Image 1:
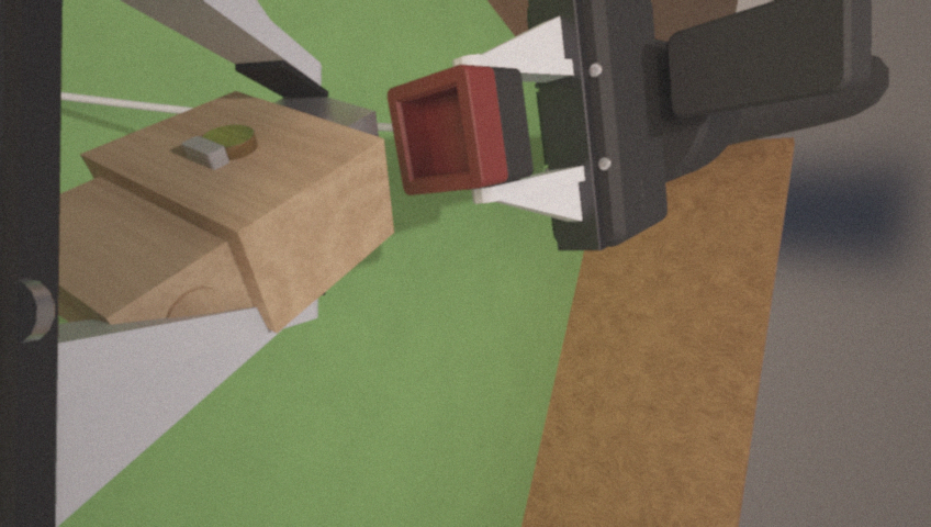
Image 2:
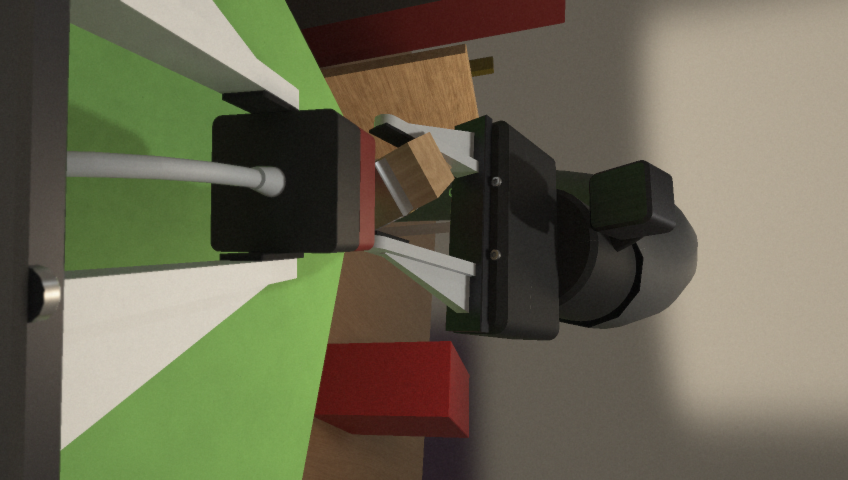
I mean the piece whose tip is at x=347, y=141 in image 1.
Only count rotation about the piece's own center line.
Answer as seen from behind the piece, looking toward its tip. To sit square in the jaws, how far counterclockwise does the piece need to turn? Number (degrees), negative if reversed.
+24
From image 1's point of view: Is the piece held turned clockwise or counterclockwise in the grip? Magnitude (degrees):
Clockwise, 24°
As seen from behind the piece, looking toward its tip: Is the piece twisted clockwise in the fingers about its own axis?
Yes
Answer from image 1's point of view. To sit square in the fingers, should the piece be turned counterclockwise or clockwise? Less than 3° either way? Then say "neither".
Counterclockwise
